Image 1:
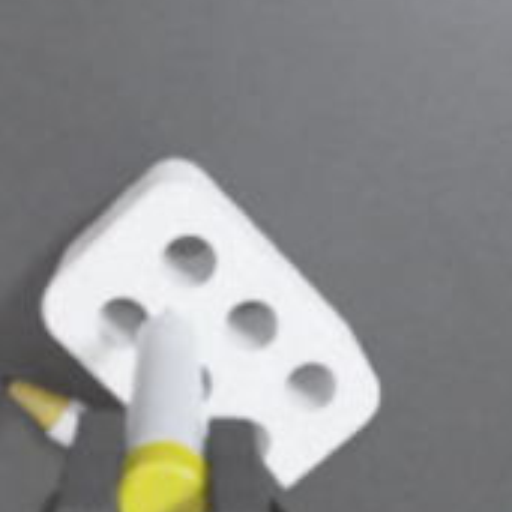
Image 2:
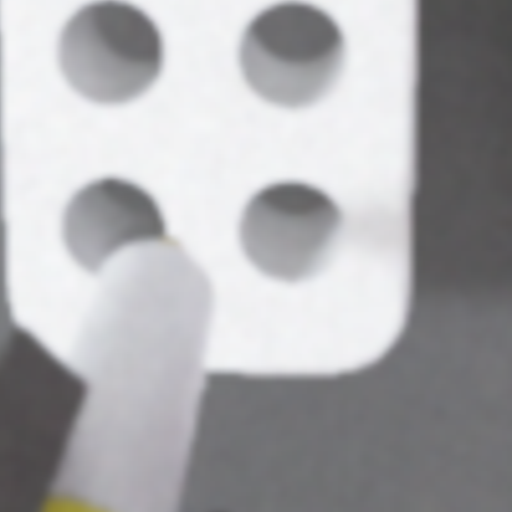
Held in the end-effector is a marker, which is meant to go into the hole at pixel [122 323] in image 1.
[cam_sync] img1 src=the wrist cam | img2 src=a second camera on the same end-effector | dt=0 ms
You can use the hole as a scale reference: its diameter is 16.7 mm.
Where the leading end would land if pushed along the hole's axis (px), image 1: (168, 294)
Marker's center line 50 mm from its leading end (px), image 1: (166, 375)
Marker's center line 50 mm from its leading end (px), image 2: (134, 367)
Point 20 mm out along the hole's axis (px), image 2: (288, 272)
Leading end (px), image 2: (175, 239)
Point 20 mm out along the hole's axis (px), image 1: (118, 345)
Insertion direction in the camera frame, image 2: [-0.03, -0.17, 0.99]
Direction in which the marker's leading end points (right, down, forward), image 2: [-0.03, -0.17, 0.99]
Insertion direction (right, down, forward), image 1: [0.04, -0.34, 0.94]
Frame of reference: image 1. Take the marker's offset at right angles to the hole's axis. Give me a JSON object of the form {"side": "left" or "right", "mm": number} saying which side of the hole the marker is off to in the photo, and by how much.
{"side": "right", "mm": 12}
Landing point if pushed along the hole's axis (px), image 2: (185, 211)
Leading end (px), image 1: (168, 309)
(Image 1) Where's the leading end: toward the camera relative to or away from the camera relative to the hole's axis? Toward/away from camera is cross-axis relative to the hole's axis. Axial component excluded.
Toward
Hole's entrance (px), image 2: (291, 232)
